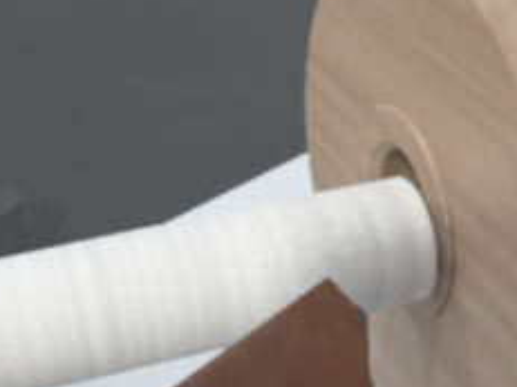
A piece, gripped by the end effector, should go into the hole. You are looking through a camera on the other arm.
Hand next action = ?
Shift the piece 0.5 cm toward the top of the picture and 0.6 cm further from the camera. Then push it straight in.
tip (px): (408, 238)
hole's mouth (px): (397, 214)
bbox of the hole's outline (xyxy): [371, 150, 426, 276]
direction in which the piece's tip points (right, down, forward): [0.92, -0.20, 0.34]
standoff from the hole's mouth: 0.2 cm
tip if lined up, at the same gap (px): (389, 215)
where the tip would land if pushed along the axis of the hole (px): (416, 236)
